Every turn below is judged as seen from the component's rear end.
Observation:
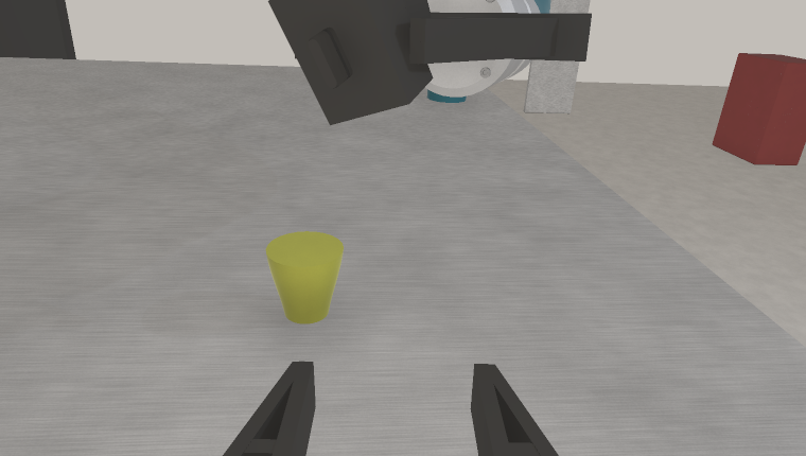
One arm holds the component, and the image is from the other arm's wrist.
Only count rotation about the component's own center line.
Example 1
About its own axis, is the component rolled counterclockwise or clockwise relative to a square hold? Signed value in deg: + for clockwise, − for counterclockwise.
19.5
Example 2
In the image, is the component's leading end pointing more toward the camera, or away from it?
toward
